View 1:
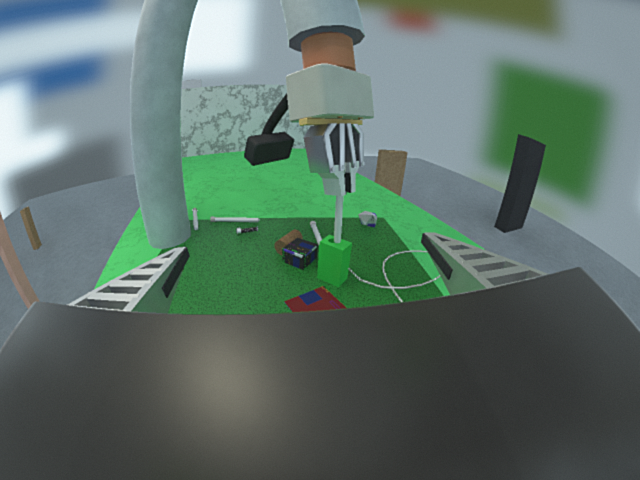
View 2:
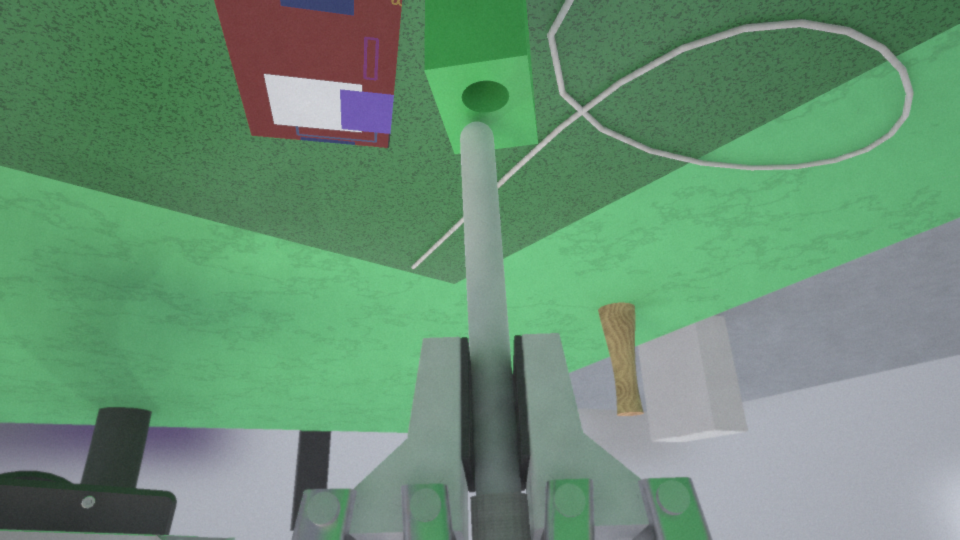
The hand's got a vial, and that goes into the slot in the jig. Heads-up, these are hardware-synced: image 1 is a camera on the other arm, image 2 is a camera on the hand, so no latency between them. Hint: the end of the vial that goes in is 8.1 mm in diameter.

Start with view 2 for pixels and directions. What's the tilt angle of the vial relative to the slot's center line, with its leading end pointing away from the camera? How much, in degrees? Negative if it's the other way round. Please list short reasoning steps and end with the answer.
If it were straight, the vial would be seen about 53° from end-on
It's seen about 49° from end-on
Its rear end leans 53 - 49 = 4° towards the camera, so its leading end points away from the camera
=> +4

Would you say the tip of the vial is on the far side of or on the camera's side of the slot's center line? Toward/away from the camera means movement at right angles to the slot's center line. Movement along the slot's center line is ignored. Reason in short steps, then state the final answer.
View 2: leading end at (476,126), slot at (485,97)
View 1: leading end at (337,243), slot at (332,240)
Let g be the gap along the axis, d the offset away from view 2's camera, and s the offset to the right in view 2
s ≈ -2.4 mm
In view 2 it looks 6.6 mm out along the axis: 0.76 g + 0.64 d + 0.01 s = 6.6
In view 1 it looks -2.1 mm out along the axis: 0.87 g - 0.29 d + 0.39 s = -2.1
Solving: g = 1.5 mm, d = 8.6 mm
=> Far side

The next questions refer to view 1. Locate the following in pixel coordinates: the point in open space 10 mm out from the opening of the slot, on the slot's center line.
(333,233)

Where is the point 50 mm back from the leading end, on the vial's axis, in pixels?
(339,201)

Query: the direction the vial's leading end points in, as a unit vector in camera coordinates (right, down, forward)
[-0.03, 0.90, 0.44]

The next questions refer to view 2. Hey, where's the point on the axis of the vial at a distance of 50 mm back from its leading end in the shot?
(487,318)

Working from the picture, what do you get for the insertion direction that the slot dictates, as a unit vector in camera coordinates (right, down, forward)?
[-0.03, -0.92, 0.39]

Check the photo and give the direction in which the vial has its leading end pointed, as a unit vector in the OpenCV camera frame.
[-0.05, -0.89, 0.45]

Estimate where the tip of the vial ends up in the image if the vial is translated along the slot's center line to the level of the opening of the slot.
(476,120)

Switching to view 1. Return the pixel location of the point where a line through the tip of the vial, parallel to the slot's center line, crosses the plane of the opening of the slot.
(336,244)
